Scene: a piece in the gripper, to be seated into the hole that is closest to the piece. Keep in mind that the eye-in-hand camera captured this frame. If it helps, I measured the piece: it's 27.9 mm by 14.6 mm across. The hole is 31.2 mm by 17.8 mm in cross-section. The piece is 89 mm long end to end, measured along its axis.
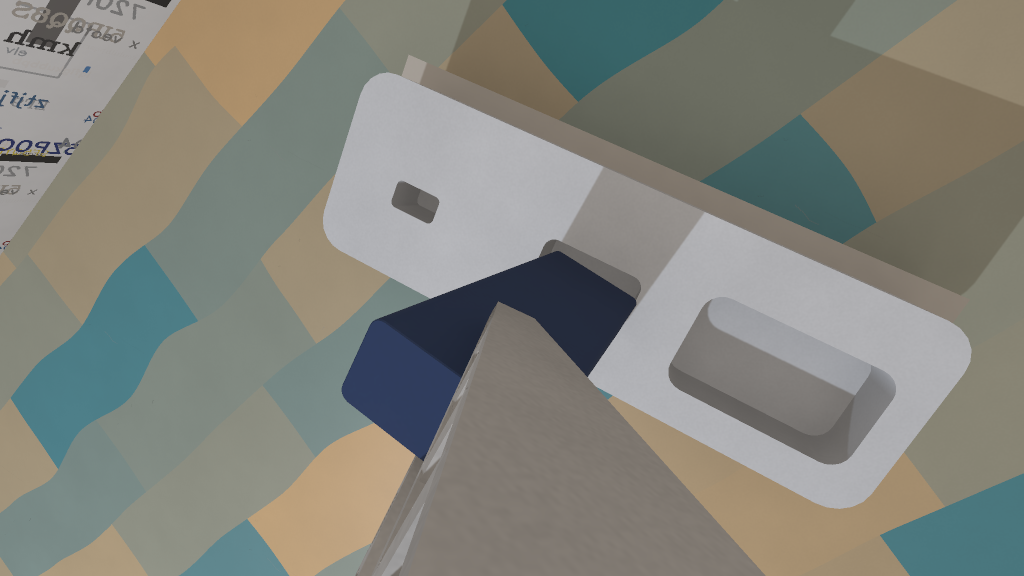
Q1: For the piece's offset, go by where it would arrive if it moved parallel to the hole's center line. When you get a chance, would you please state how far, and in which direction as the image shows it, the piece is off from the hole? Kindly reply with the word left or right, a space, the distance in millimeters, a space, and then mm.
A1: right 0.9 mm
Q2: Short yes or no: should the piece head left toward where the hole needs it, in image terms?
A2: Yes
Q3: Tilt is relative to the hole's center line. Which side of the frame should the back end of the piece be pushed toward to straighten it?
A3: Right
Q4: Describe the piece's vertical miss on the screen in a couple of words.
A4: Too far down
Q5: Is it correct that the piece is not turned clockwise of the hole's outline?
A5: No
